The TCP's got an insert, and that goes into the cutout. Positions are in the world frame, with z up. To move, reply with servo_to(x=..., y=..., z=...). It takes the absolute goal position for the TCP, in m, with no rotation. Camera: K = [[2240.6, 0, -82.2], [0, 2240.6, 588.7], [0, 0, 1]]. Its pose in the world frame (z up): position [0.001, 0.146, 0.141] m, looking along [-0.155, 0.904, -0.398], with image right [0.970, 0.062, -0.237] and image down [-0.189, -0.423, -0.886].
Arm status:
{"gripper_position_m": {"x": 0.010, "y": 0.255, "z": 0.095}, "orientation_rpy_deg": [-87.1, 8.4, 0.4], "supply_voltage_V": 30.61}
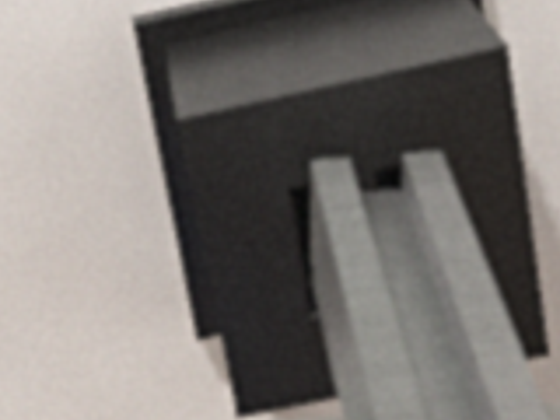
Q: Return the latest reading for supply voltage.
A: 30.61 V
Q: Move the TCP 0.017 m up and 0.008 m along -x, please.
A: servo_to(x=0.002, y=0.255, z=0.112)
